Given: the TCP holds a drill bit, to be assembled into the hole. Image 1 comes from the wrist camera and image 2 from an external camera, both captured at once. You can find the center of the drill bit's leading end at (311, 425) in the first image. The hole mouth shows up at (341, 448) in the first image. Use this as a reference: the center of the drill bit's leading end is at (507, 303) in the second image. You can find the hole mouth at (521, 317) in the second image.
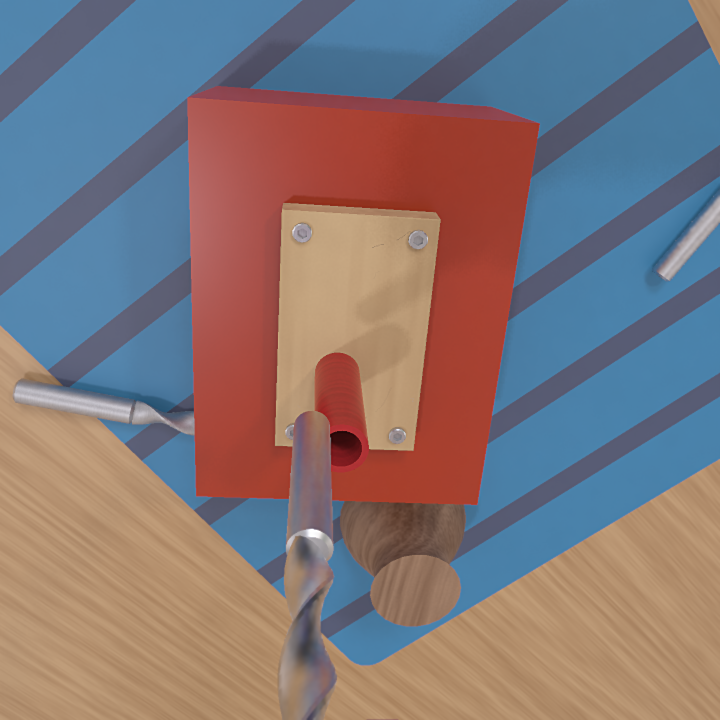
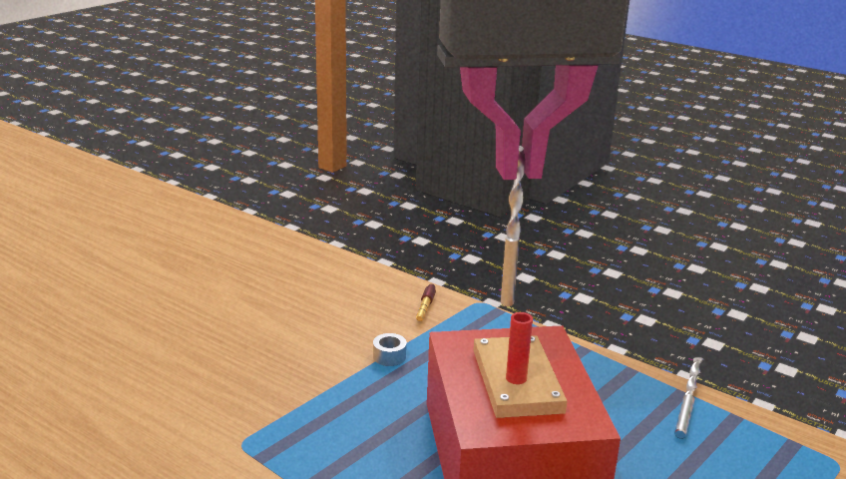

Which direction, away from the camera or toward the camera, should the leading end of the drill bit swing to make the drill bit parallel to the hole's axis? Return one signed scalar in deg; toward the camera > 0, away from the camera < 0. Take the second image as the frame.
0
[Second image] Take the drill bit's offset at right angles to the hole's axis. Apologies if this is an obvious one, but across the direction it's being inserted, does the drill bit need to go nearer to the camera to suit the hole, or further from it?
nearer
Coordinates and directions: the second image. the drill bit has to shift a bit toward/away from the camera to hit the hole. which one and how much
toward, 6 mm
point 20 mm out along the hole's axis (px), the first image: (344, 498)
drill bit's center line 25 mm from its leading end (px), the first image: (310, 489)
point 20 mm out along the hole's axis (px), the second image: (524, 287)
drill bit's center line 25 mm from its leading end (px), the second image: (510, 265)
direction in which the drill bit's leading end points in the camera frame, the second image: [-0.03, 0.89, 0.45]
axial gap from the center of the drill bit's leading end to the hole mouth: 5 mm
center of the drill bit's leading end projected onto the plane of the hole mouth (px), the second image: (506, 310)
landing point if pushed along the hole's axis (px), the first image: (312, 414)
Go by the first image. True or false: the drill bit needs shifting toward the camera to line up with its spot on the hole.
False
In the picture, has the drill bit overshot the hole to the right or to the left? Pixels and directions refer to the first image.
It has overshot to the left.
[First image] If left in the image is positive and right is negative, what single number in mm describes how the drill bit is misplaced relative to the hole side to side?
+6 mm
